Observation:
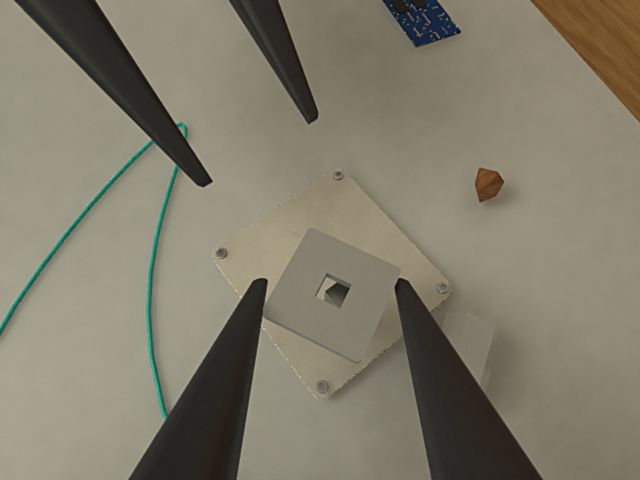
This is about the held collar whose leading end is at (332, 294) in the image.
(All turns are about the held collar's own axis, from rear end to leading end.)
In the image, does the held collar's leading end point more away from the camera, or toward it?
Away
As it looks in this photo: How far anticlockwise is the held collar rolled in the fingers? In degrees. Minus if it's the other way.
-26
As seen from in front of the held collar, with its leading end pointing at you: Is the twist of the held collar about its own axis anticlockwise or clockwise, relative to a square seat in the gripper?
Anticlockwise
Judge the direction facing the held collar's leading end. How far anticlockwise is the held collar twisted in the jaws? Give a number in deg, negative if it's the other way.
26
